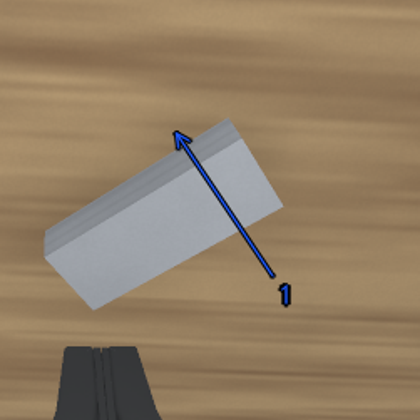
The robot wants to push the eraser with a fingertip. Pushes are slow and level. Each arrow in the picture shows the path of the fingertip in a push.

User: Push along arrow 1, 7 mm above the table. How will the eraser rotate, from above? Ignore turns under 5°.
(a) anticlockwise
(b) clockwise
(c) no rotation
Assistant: a
